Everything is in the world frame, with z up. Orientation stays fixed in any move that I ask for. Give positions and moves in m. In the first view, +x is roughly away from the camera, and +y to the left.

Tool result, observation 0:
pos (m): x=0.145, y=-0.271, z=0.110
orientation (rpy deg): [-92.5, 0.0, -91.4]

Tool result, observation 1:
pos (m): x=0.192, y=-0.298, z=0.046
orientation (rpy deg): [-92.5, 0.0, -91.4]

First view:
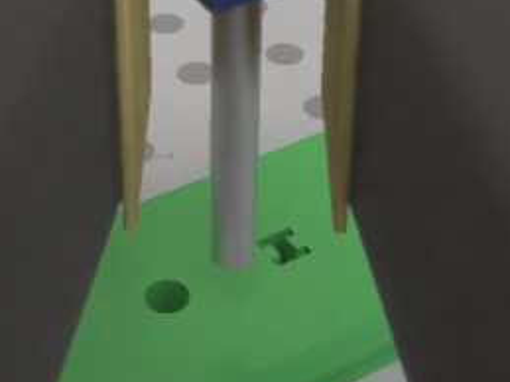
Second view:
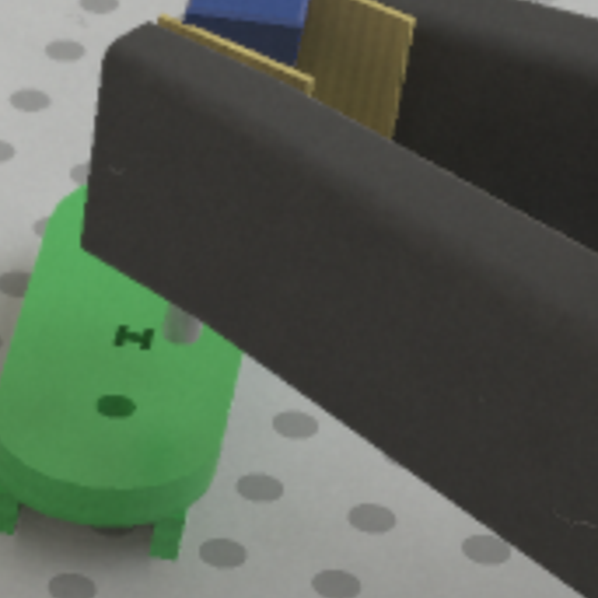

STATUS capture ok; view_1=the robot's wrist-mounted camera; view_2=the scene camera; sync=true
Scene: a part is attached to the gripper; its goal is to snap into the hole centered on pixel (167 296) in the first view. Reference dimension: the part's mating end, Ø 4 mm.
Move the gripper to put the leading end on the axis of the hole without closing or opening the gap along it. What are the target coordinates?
x=0.194, y=-0.292, z=0.046
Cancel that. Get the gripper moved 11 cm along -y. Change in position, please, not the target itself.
x=0.000, y=-0.110, z=0.000
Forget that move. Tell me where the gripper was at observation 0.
x=0.145, y=-0.271, z=0.110
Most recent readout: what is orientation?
[-92.5, 0.0, -91.4]
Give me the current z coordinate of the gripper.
0.046 m
